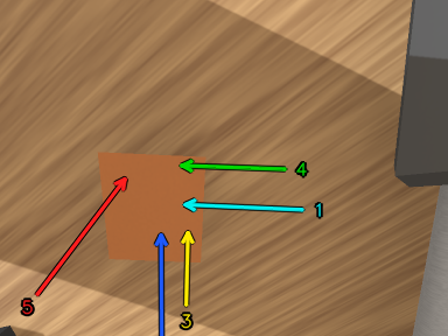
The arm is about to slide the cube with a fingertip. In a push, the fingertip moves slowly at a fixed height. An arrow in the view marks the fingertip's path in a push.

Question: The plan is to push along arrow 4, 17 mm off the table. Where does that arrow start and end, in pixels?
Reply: From (284, 169) to (182, 165)

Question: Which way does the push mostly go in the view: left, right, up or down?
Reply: left

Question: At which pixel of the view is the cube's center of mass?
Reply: (159, 206)

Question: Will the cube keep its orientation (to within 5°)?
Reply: No
